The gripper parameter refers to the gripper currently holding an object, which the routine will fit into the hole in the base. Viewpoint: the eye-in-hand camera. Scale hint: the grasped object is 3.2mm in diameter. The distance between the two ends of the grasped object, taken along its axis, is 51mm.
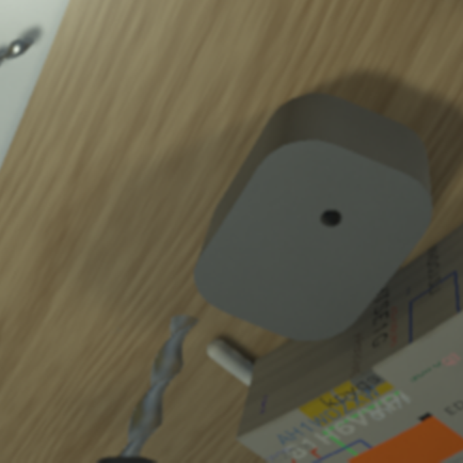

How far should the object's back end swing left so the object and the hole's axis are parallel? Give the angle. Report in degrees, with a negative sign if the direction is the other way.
-0.8

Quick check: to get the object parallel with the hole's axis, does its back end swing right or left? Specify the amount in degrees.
right, 0.8°

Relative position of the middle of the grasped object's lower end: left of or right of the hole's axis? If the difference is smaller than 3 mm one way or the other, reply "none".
left

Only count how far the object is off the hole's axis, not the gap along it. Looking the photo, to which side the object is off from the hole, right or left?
Left

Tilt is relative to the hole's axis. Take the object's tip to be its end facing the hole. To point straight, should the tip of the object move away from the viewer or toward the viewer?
away

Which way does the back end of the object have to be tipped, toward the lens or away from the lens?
Toward the lens

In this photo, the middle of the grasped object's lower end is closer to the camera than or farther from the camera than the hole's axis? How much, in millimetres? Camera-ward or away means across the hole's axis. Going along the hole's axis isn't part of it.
closer, 15 mm

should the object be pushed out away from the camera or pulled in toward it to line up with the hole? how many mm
pushed out away from the camera, 15 mm

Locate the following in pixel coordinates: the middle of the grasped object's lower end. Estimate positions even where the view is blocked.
x=185, y=319

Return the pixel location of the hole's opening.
x=331, y=218

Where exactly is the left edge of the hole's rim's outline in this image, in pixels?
x=320, y=217

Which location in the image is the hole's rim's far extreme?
x=329, y=226

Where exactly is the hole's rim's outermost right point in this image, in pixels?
x=341, y=219

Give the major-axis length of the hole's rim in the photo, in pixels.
22 px

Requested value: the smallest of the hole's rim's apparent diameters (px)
17 px

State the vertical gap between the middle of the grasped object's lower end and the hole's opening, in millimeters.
45 mm

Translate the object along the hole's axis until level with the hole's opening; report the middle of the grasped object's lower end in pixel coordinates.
x=243, y=132
